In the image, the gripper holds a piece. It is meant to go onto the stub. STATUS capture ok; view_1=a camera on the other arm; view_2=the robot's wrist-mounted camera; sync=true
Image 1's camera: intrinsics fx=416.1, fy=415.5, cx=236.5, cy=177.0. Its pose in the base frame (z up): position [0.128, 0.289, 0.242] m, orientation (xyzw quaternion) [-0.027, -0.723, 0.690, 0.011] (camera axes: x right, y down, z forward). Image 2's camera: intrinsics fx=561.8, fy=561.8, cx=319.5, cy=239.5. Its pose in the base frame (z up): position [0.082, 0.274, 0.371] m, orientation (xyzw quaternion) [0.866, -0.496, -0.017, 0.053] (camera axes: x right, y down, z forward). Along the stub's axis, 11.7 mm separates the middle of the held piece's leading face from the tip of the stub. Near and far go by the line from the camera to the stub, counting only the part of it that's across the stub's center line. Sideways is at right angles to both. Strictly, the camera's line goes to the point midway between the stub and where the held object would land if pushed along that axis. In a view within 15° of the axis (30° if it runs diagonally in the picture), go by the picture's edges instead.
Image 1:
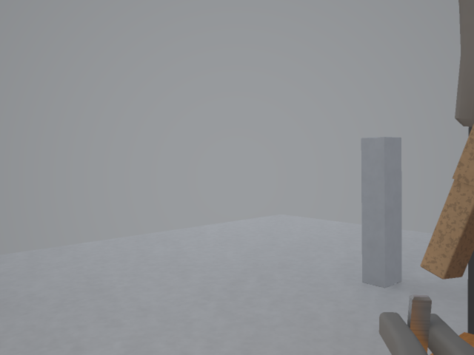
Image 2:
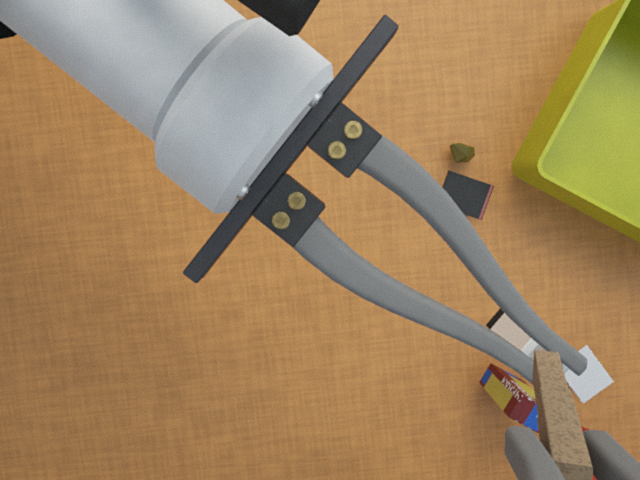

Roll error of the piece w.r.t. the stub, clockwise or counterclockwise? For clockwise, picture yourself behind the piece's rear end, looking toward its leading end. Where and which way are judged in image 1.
Counterclockwise
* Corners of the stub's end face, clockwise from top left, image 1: (412, 294), (427, 295), (428, 297), (414, 296)

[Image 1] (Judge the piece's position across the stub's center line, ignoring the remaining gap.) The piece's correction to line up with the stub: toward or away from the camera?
Away

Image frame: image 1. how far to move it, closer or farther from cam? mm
farther, 8 mm
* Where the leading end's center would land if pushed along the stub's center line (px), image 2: (534, 356)
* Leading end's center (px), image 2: (545, 365)
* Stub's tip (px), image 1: (420, 296)
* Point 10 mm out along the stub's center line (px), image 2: (571, 381)
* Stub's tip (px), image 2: (560, 373)
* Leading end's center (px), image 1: (440, 272)
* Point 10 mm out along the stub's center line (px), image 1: (423, 263)
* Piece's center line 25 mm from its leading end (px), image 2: (554, 408)
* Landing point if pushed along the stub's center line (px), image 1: (437, 313)
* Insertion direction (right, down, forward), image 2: [0.11, -0.03, 0.99]
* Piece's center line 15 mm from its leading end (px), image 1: (462, 219)
